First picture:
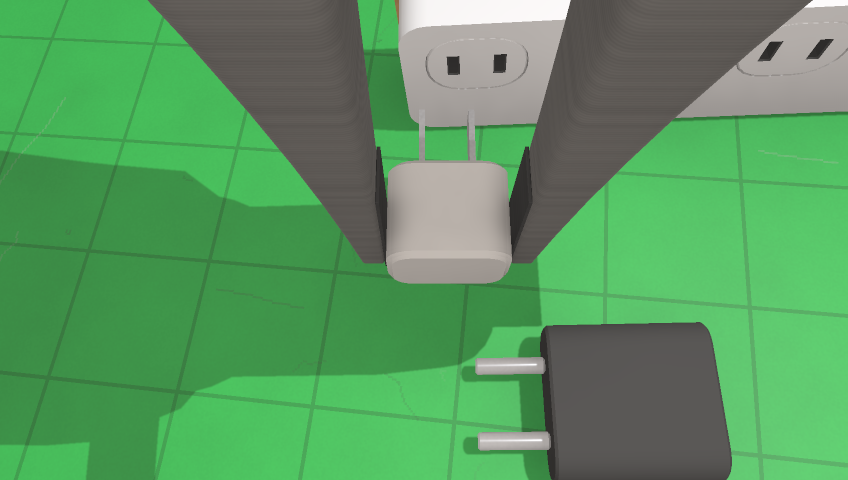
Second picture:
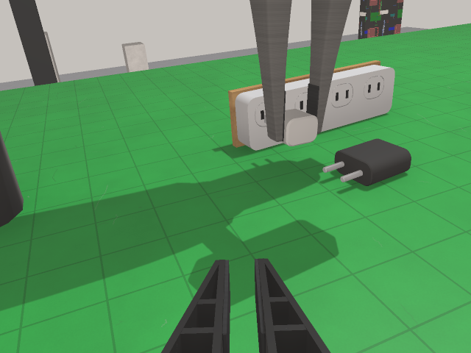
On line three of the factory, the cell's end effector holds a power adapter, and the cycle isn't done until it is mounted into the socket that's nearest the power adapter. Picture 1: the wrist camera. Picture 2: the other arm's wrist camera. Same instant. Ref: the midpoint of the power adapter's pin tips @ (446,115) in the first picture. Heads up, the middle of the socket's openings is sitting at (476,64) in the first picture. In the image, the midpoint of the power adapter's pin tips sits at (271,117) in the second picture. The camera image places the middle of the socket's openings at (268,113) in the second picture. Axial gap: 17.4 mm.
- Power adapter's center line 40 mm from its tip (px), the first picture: (448,258)
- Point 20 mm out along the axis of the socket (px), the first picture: (478,127)
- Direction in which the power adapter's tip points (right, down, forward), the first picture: [0.00, -0.93, 0.37]
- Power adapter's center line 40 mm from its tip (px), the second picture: (300,130)
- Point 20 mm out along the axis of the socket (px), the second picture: (281,119)
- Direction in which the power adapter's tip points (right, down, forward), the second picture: [-0.49, -0.36, 0.80]
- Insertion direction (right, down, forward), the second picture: [-0.49, -0.36, 0.80]
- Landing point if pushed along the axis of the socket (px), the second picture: (260,112)
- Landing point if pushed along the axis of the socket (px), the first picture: (445,60)
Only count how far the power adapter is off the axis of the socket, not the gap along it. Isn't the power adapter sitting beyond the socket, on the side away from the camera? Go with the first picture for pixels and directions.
No
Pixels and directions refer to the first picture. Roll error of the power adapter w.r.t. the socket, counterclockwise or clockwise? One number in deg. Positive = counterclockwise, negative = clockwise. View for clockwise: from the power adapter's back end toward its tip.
-4
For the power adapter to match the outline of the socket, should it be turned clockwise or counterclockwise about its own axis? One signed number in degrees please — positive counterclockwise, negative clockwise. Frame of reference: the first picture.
+4
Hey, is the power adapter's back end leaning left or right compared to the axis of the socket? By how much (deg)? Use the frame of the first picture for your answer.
0°
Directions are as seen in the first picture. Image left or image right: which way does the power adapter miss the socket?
Image left
